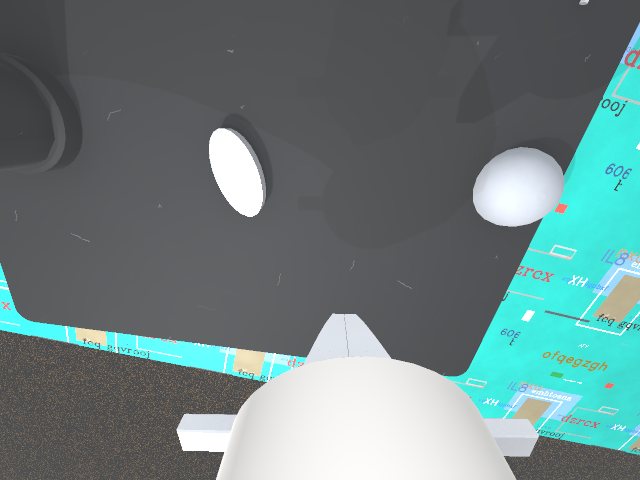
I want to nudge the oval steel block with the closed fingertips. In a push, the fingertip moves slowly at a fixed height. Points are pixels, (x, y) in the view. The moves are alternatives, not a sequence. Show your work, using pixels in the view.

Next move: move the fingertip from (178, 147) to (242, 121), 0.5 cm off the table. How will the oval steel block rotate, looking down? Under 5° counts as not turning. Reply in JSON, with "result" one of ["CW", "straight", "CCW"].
Center of mass: (239, 173)
Looking along the push, its line passes 3.7 cm left of the center of mass.
Pushing on the left turns it clockwise.
Answer: {"result": "CW"}

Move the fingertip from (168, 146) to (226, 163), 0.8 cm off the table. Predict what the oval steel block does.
Center of mass: (239, 173)
Looking along the push, its line passes 0.5 cm left of the center of mass.
Pushing on the left turns it clockwise.
Answer: It slides, and turns clockwise by about 10° (seen from above).
